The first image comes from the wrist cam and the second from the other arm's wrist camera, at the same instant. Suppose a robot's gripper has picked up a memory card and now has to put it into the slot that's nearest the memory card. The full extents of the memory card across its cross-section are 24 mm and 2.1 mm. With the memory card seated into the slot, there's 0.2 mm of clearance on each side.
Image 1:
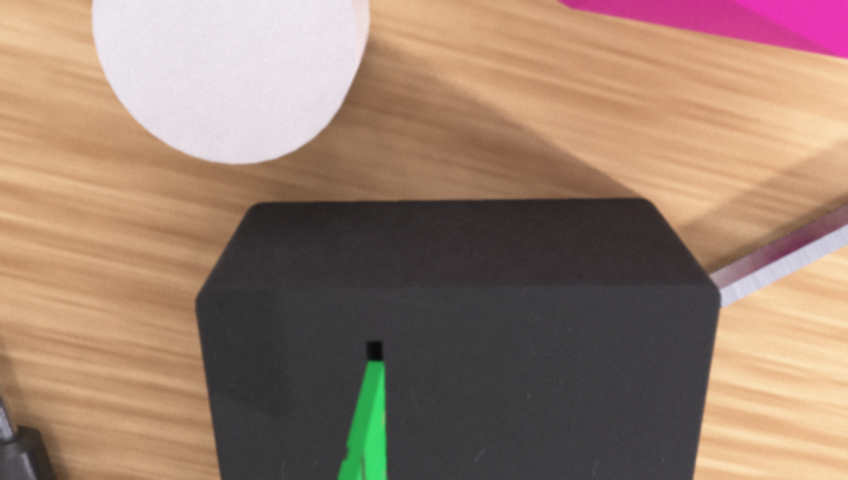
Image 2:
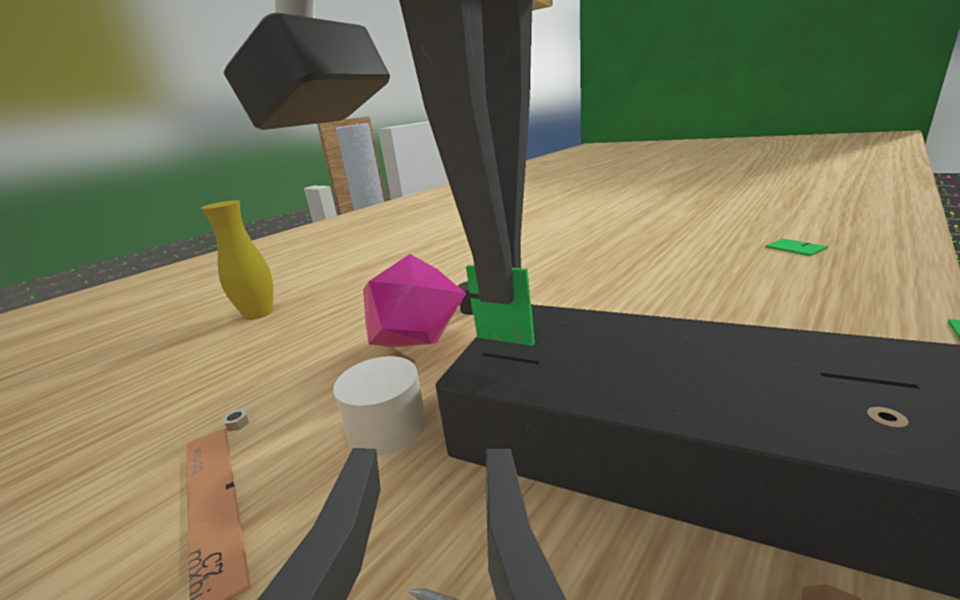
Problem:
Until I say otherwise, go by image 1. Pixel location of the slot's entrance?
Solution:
[377, 409]
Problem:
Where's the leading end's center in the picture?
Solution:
[378, 432]
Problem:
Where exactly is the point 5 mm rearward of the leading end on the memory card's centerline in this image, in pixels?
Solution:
[373, 454]
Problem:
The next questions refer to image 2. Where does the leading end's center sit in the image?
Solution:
[505, 340]
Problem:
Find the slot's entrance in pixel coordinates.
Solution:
[509, 358]
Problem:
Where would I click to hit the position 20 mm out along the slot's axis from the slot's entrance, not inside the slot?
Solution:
[505, 314]
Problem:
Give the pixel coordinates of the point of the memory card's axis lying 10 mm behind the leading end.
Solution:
[502, 318]
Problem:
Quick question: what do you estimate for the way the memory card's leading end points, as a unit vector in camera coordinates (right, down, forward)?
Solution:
[0.14, 0.88, 0.46]
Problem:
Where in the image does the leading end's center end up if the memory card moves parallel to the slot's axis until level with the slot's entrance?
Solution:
[506, 356]
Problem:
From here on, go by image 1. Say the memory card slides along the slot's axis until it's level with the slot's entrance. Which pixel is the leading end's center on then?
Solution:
[381, 400]
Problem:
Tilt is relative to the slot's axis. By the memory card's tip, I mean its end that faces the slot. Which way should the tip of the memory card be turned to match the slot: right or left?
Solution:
Left
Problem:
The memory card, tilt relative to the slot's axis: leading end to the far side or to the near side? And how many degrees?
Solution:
1 deg to the near side
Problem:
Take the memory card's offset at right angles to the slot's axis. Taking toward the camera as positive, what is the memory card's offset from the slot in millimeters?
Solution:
1.7 mm
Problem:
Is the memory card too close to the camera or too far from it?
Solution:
Too close
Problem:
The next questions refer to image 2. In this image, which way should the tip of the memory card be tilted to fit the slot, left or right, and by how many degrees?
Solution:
Left, 2 degrees
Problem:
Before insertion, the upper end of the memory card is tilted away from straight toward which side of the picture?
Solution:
Left
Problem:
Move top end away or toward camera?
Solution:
away
